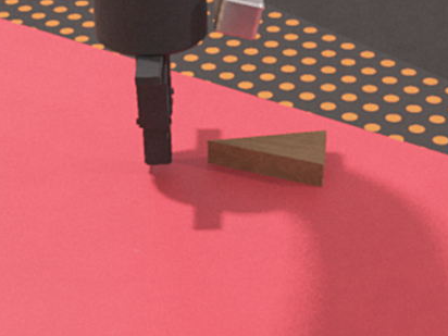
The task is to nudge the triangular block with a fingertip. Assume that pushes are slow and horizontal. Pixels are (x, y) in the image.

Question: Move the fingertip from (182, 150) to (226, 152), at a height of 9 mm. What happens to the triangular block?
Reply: It slides along with almost no turn.
